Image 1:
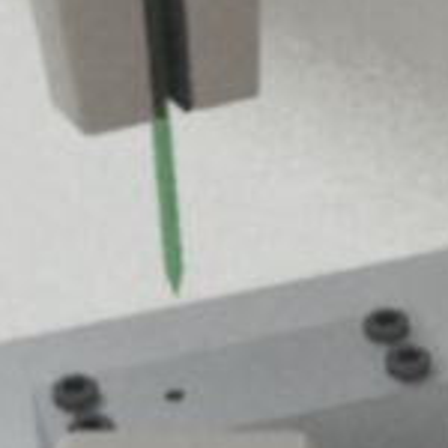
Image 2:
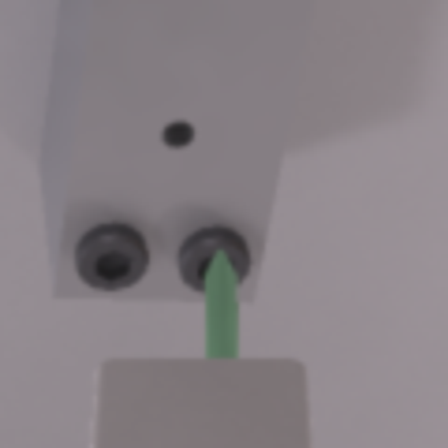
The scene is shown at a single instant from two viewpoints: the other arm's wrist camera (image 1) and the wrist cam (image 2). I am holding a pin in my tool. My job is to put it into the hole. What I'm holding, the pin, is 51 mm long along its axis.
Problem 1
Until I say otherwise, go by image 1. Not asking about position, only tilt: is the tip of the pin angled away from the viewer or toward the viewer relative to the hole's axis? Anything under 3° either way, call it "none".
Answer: Toward

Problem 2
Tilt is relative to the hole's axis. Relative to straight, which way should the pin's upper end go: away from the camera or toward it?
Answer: Its upper end should go toward the camera.

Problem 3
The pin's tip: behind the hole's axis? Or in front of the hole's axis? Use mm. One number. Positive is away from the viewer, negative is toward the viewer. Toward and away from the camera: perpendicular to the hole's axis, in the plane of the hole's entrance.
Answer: -0.9
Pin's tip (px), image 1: (176, 296)
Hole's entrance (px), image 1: (174, 395)
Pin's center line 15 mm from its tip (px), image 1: (167, 194)
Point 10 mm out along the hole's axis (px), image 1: (169, 337)
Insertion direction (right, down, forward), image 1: [0.06, 0.77, 0.64]
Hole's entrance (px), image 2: (178, 134)
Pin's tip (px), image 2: (220, 251)
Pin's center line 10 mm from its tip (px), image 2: (221, 330)
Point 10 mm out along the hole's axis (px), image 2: (192, 205)
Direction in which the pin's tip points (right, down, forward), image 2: [0.00, -0.53, 0.85]
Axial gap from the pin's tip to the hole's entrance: 17.3 mm
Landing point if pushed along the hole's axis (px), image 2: (193, 125)
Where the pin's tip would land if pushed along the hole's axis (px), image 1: (184, 399)

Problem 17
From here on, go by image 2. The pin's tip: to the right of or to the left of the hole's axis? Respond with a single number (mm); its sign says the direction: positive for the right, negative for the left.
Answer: 1.5

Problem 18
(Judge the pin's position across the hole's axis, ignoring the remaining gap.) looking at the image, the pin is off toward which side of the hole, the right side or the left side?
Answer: the right side
